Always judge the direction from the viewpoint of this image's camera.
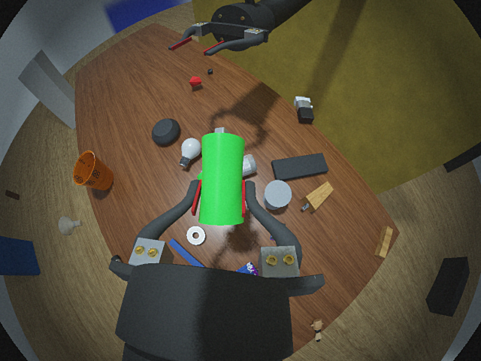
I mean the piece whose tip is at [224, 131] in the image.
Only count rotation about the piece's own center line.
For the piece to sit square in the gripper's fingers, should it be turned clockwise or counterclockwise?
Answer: Clockwise
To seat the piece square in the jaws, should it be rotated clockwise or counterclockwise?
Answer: Clockwise
